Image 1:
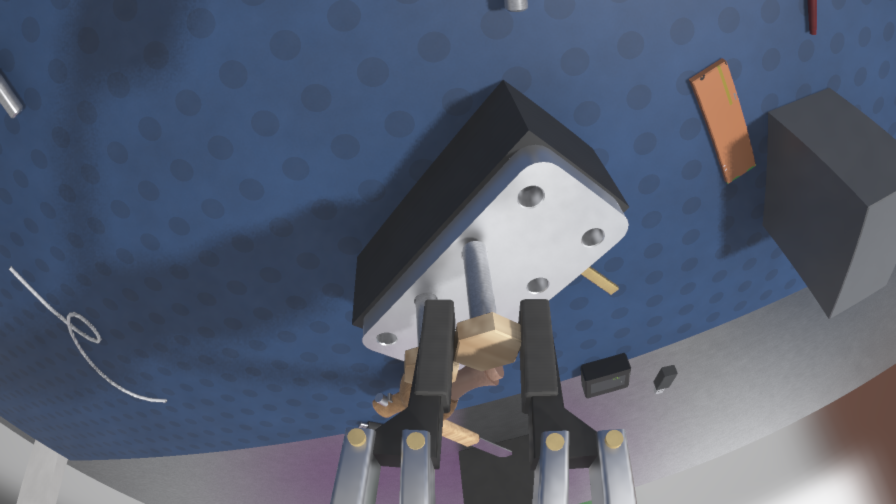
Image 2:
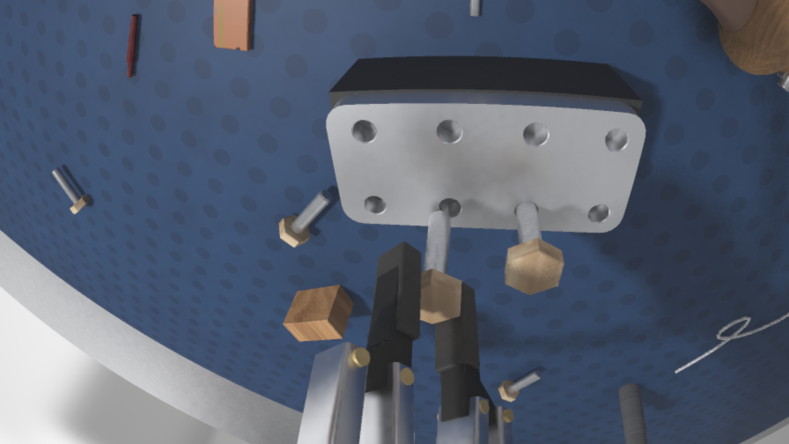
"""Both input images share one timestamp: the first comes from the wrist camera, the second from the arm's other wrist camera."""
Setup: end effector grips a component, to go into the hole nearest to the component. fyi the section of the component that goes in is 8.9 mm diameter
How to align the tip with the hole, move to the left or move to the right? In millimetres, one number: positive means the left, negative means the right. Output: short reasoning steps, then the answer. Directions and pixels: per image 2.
Tip at (440, 217), hole at (449, 208)
Gap along the axis ≈ 2.2 mm
Pushed straight in, it lands at (440, 214)
Its miss has a component of 8.2 px to the left
Scale that way ≈ 2.4 px/mm
Offset = 8.2 / 2.4 = 3.4 mm
Final answer: -3.4

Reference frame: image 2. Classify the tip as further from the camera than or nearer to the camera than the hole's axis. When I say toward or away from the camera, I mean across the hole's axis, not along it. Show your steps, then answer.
Image 2: tip at (440, 217), hole at (449, 208)
Image 1: tip at (474, 248), hole at (474, 253)
Let g be the gap along the axis, d the offset away from image 2's camera, and s the offset to the right in image 2
s ≈ -3.4 mm
In image 2 it looks 4.3 mm out along the axis: 0.61 g + 0.79 d + 0.01 s = 4.3
In image 1 it looks -2.1 mm out along the axis: 0.7 g - 0.57 d + 0.44 s = -2.1
Solving: g = 2.2 mm, d = 3.8 mm
Final answer: further

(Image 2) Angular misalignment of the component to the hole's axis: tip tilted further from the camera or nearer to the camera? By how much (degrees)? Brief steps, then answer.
If it were straight, the component would be seen about 39° from end-on
It's seen about 40° from end-on
Its tail end leans 40 - 39 = 1° further from the camera, so its tip points nearer to the camera
Final answer: nearer, 1°
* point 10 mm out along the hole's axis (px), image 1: (477, 272)
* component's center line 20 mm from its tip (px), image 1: (479, 288)
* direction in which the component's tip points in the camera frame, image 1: [-0.05, -0.68, 0.73]
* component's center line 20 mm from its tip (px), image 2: (437, 251)
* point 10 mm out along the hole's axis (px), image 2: (448, 223)
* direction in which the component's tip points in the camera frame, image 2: [0.15, -0.64, 0.75]
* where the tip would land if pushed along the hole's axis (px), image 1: (473, 244)
